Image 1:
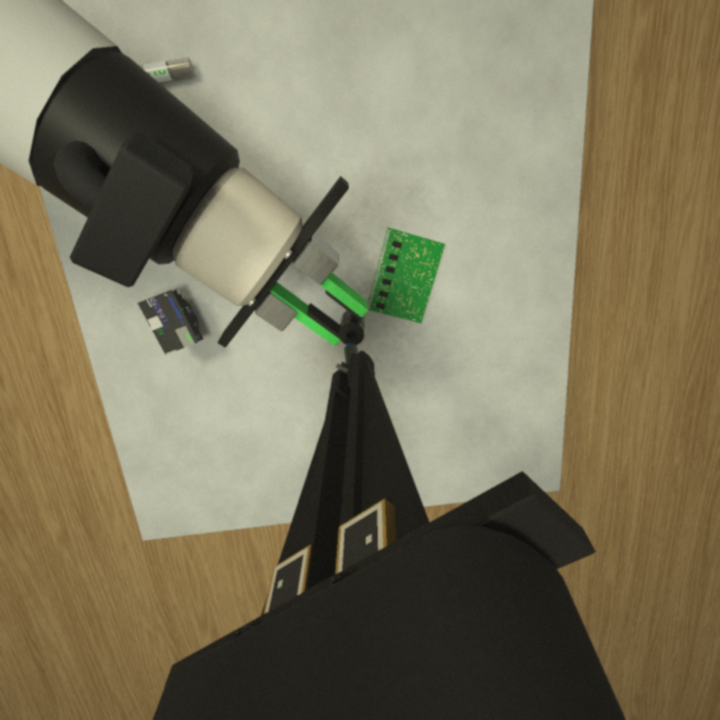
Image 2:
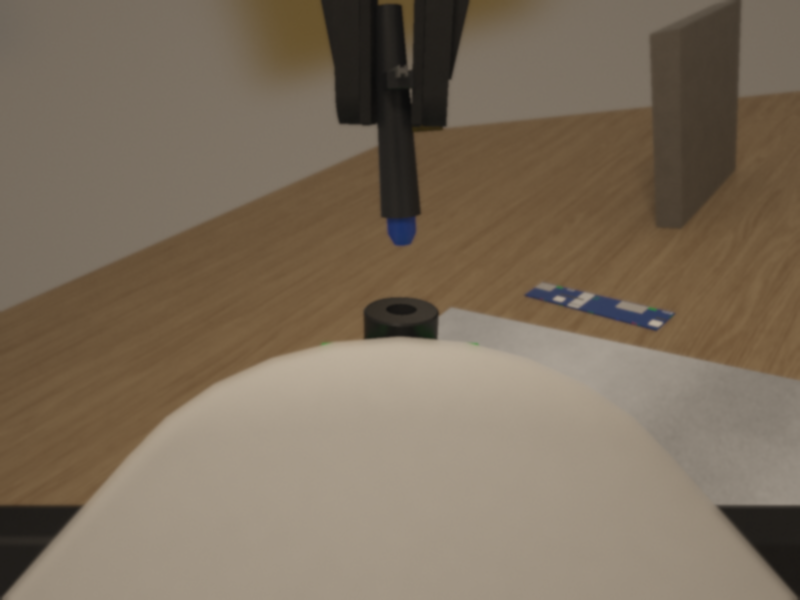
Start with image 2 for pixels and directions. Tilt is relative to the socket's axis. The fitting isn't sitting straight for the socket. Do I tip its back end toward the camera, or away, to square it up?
Toward

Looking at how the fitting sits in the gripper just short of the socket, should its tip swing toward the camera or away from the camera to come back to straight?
Its tip should swing 2° away from the camera.

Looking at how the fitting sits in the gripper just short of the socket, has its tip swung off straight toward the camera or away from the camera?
Its tip has swung 2° toward the camera.

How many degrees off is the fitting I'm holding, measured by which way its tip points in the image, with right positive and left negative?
5°

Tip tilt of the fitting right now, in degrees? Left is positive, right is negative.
-5°

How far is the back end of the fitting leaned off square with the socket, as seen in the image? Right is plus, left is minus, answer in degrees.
-5°
